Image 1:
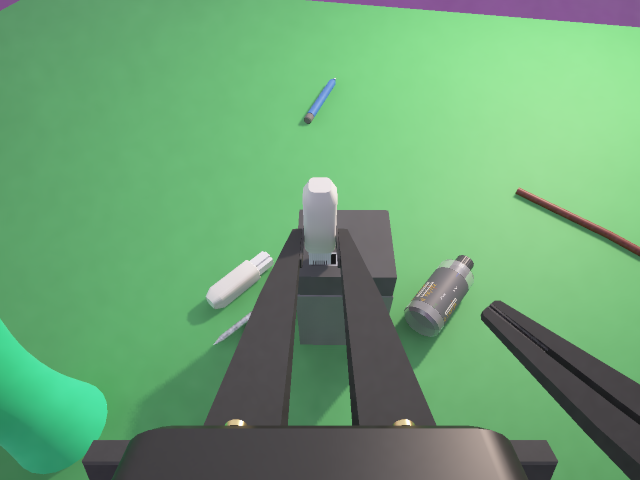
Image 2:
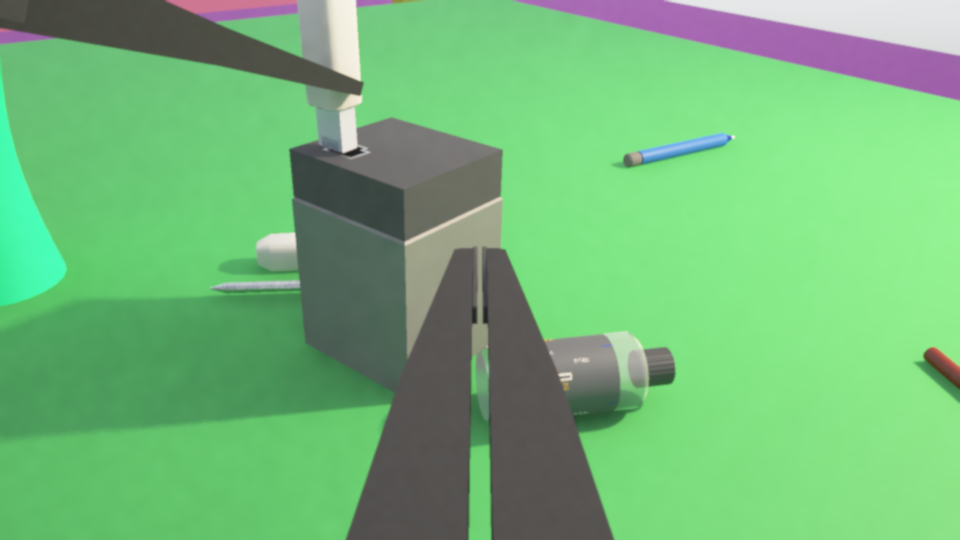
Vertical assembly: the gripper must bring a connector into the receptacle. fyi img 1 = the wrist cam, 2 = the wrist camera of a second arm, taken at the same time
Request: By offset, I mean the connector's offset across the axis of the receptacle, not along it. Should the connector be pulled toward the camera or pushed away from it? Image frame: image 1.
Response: pushed
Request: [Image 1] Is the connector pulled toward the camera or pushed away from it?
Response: pulled
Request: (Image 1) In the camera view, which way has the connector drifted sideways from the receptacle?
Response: To the left
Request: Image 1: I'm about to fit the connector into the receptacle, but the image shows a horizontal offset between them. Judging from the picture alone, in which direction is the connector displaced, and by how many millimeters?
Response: Left, 2.6 mm.
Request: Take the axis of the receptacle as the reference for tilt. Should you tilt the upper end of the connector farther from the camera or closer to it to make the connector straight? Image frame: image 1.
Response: farther
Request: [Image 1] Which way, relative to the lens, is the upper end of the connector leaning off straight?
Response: Toward the lens
